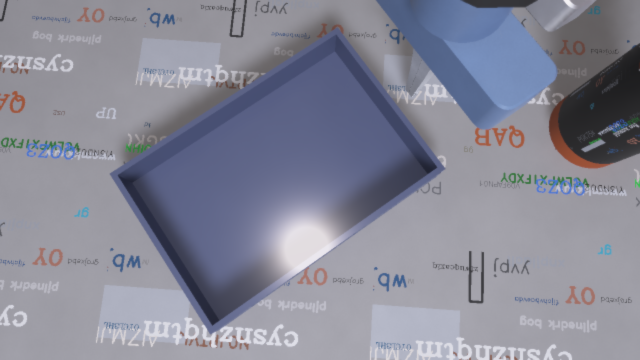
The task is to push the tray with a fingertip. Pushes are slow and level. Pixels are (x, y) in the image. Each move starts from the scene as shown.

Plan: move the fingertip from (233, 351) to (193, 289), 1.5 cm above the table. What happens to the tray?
It slides, and turns clockwise by about 15° (seen from above).

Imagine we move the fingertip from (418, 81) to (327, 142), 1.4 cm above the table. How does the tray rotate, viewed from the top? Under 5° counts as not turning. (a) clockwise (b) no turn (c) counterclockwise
b

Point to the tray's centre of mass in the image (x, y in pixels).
(280, 177)

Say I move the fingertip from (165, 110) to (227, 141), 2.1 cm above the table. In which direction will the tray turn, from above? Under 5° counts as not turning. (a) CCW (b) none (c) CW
b

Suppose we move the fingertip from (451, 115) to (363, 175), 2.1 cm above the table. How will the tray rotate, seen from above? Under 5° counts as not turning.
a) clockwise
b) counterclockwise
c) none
a

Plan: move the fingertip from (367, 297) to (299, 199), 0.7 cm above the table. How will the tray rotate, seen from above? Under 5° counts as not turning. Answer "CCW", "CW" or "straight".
straight

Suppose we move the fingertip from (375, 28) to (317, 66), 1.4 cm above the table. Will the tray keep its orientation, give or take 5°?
No.

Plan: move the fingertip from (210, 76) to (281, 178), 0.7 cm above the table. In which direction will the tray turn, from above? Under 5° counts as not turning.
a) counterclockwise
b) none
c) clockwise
b

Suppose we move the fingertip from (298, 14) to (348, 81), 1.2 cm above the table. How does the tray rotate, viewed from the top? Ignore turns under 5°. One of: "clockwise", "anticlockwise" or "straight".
clockwise

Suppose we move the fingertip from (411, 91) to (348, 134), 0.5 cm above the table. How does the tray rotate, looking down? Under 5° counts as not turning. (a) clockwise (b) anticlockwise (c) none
c

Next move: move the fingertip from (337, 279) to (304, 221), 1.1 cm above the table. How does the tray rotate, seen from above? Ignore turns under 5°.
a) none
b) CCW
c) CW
a

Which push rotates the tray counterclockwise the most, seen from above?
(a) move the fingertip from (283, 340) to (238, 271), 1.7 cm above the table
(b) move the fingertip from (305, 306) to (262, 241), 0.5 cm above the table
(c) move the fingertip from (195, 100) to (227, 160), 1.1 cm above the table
(c)
